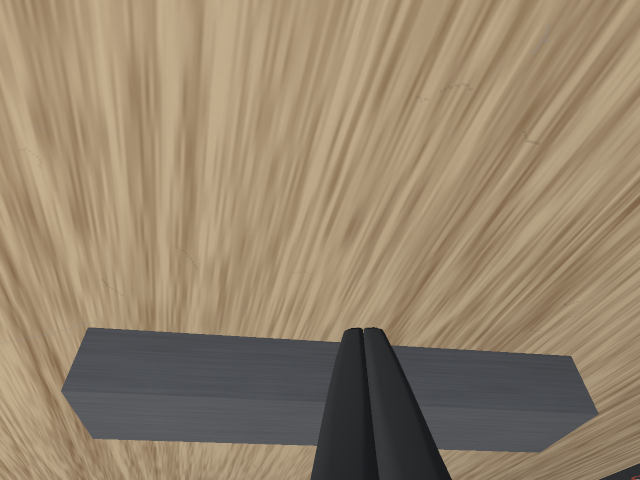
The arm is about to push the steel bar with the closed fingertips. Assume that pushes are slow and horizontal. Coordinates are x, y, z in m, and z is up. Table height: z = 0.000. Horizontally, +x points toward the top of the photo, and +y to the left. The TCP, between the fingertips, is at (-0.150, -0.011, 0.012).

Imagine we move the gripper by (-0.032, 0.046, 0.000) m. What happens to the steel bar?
It slides, and turns counterclockwise by about 10° (seen from above).

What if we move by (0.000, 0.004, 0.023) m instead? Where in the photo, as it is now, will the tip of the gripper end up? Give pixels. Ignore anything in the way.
(355, 422)

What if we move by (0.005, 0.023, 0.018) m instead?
(269, 389)

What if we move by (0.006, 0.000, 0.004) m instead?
(366, 333)
